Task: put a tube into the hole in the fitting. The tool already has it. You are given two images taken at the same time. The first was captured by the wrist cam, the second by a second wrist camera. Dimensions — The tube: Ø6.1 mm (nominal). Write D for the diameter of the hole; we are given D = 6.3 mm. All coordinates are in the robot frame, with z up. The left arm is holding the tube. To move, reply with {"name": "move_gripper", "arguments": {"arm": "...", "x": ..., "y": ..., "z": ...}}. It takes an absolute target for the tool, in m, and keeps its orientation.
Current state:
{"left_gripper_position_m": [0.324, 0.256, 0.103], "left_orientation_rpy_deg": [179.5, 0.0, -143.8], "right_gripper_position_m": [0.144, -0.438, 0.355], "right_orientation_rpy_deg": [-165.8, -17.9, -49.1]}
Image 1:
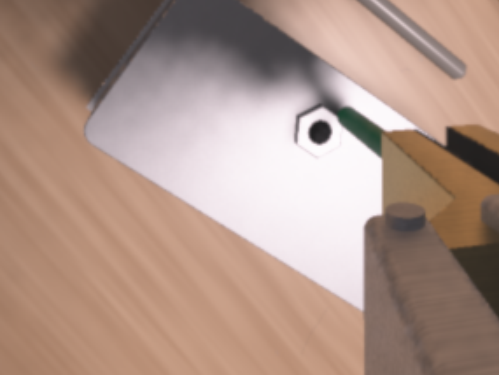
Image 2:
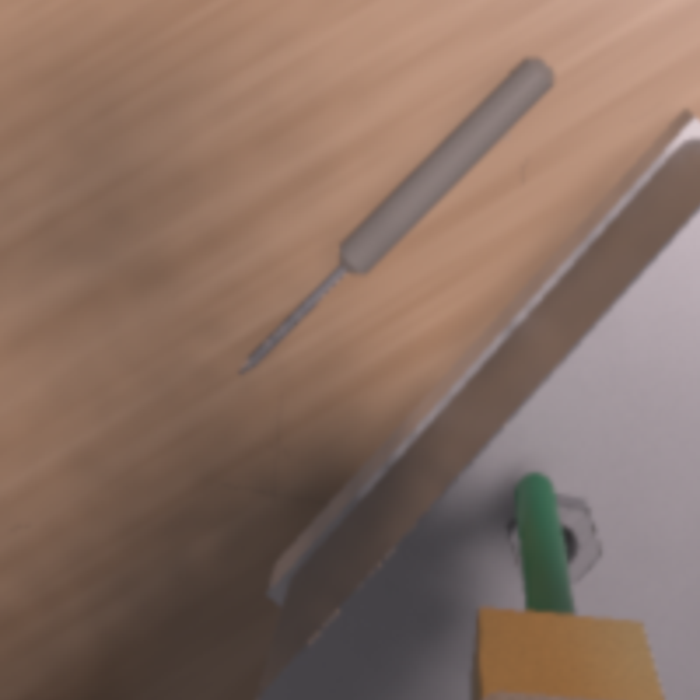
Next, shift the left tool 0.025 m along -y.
{"name": "move_gripper", "arguments": {"arm": "left", "x": 0.324, "y": 0.231, "z": 0.103}}
